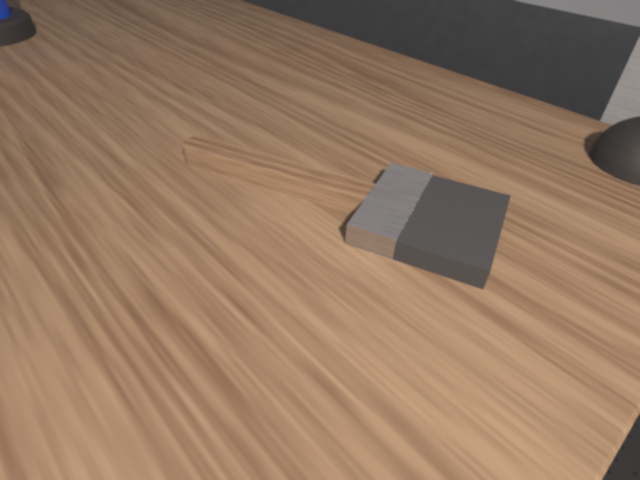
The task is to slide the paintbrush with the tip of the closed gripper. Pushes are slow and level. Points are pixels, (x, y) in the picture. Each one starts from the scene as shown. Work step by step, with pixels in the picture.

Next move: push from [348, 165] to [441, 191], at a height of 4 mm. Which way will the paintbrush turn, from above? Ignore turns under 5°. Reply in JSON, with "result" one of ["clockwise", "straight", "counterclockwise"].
Center of mass: [371, 200]
Looking along the push, its line passes 33 mm left of the center of mass.
Pushing on the left turns it clockwise.
Answer: {"result": "clockwise"}

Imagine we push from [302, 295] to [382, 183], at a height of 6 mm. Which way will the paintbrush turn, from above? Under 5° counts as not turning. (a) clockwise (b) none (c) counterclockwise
Center of mass: [371, 200]
Looking along the push, its line passes 1 mm left of the center of mass.
That leaves almost no lever to turn it.
Answer: b
